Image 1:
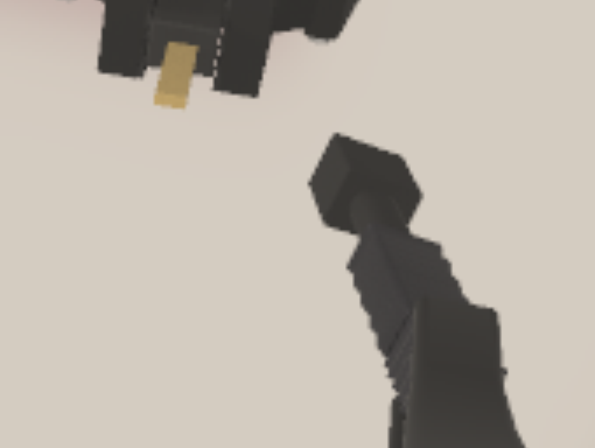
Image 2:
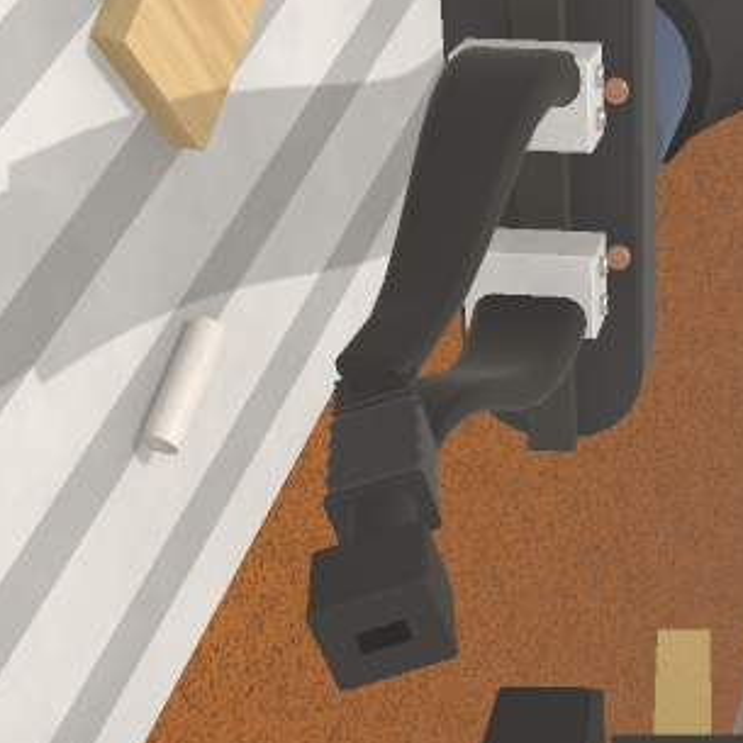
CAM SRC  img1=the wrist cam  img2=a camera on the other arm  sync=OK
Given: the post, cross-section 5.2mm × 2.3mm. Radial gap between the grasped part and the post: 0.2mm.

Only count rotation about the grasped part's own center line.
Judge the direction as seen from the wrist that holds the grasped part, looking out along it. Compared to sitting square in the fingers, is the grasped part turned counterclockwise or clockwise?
clockwise

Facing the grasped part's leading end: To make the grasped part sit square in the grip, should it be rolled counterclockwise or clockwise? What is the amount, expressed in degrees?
15 degrees clockwise

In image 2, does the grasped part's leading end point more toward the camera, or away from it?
toward

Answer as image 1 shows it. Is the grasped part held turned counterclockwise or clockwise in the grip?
clockwise
